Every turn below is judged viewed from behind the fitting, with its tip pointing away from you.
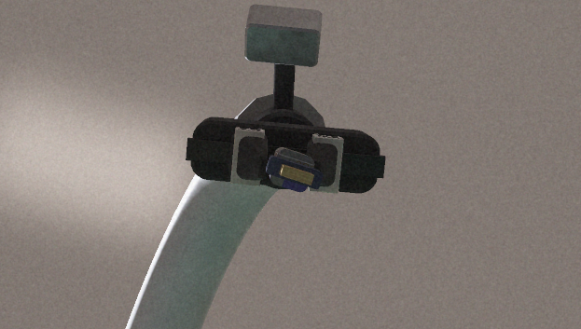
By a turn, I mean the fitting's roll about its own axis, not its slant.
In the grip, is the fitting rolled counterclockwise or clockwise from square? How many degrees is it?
Counterclockwise, 13°
